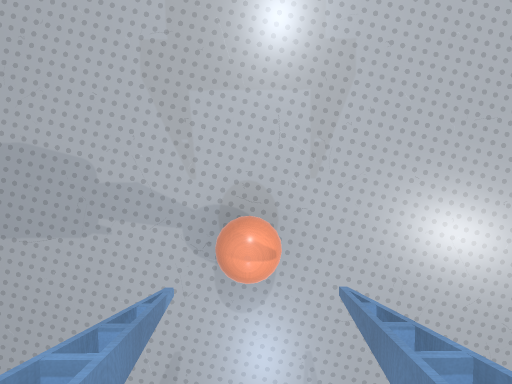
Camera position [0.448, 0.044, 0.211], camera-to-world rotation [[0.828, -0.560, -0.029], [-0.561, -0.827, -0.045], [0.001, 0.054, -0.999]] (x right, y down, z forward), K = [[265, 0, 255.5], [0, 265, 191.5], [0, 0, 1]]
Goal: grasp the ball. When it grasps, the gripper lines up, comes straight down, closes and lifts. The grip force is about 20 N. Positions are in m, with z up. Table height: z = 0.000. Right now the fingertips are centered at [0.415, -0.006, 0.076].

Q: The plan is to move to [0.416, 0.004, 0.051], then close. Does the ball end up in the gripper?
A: No

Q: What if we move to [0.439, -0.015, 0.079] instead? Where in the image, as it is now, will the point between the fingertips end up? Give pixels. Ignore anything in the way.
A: [304, 283]

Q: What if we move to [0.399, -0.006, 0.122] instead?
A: [218, 372]

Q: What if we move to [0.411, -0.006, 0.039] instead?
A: [251, 270]

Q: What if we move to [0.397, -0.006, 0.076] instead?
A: [227, 310]
